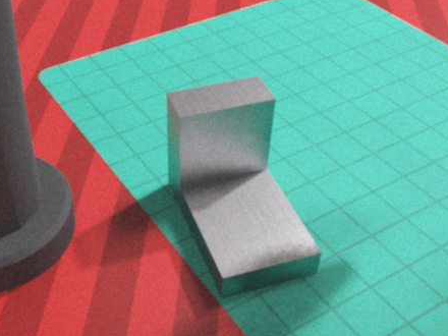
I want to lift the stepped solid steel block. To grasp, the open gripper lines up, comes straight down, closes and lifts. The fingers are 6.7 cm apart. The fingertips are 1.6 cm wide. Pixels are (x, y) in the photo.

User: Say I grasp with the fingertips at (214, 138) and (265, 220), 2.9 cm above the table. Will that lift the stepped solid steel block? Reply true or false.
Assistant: false
